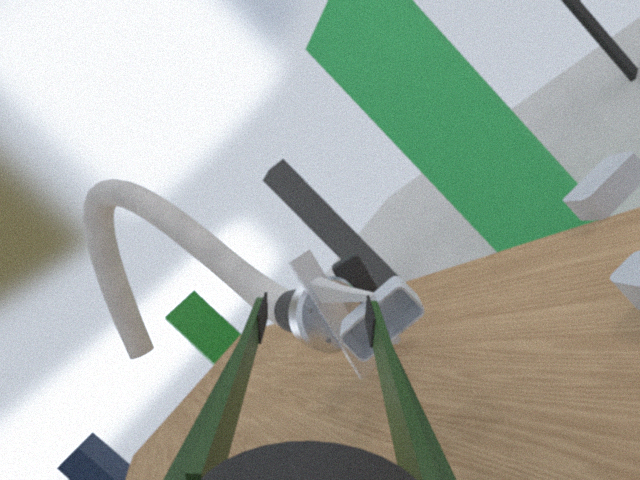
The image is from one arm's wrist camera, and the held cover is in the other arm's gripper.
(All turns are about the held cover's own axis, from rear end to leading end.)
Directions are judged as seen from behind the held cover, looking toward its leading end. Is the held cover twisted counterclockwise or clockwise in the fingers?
clockwise
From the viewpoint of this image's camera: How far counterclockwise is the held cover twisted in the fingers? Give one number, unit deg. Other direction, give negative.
13
